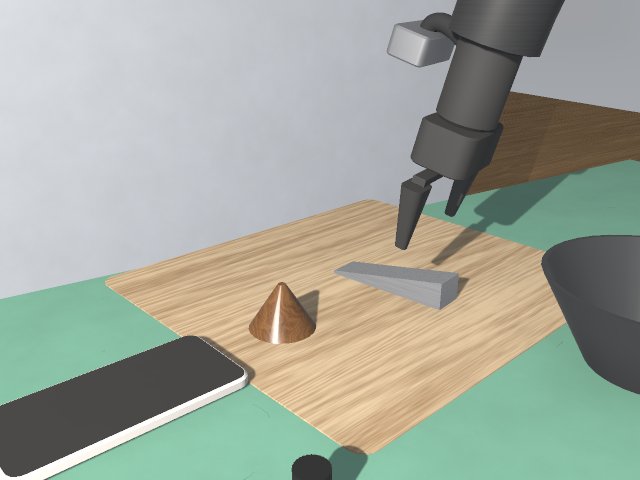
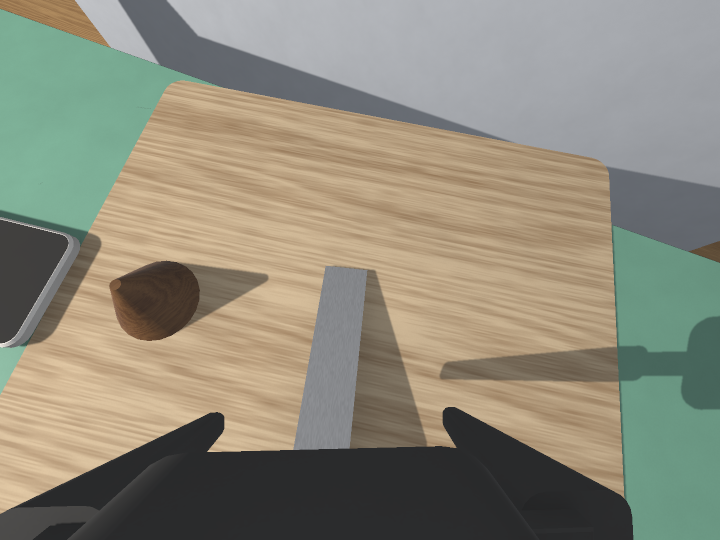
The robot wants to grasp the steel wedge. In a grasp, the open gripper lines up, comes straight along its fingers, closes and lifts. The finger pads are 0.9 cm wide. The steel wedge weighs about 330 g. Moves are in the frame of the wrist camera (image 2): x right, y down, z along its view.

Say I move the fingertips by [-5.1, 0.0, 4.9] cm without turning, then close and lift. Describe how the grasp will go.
A finger hits the steel wedge on the way in.

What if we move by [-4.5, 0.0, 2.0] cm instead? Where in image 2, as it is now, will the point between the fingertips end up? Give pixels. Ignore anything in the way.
[243, 398]

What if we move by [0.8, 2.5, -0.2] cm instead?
[355, 485]
